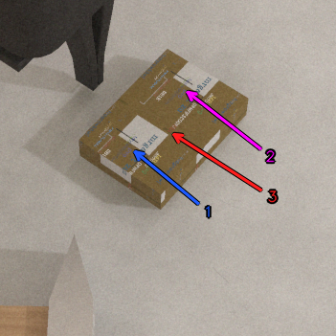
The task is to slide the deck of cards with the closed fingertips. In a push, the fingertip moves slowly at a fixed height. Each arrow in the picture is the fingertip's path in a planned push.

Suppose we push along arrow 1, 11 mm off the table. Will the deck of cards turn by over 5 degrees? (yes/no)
yes
